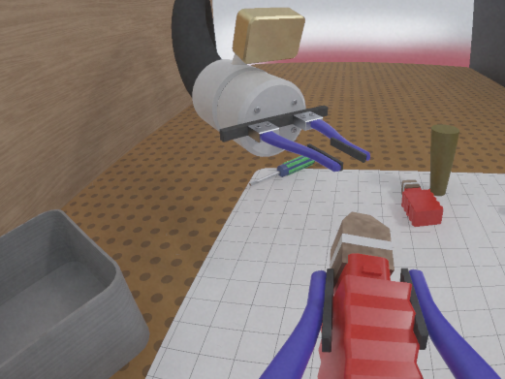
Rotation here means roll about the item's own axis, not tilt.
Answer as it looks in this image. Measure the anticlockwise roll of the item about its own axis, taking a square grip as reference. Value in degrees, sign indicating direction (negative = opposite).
-15
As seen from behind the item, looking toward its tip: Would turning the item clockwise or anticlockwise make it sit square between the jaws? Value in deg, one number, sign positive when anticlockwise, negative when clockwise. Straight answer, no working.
15
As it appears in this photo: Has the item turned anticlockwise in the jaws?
no
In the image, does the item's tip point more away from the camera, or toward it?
away
